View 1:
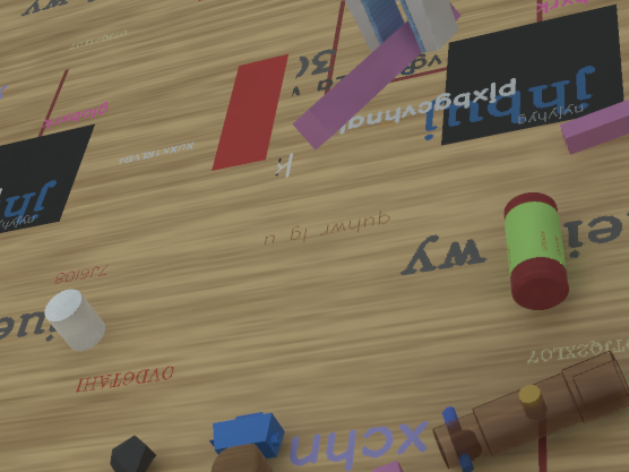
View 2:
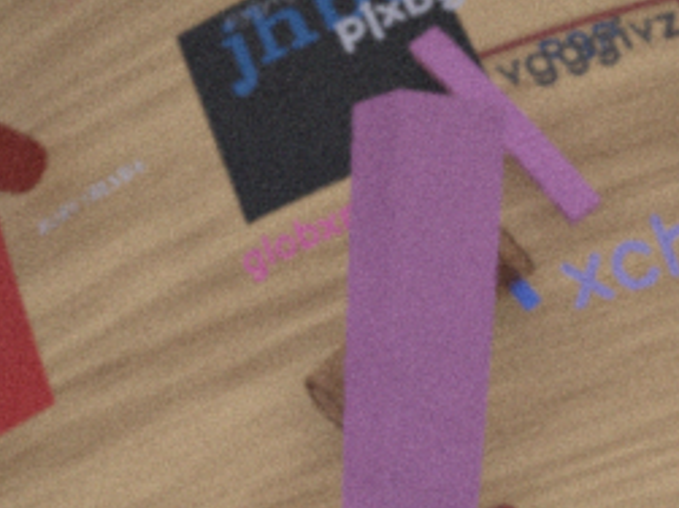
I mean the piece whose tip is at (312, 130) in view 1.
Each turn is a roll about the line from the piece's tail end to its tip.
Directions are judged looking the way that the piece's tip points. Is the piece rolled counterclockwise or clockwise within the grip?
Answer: clockwise
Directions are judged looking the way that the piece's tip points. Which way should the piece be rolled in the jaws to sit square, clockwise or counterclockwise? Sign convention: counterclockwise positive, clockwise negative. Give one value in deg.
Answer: 24
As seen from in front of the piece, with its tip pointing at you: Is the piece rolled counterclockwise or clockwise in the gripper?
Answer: counterclockwise
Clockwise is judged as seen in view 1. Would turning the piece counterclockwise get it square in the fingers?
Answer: no
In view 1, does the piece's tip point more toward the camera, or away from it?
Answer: toward
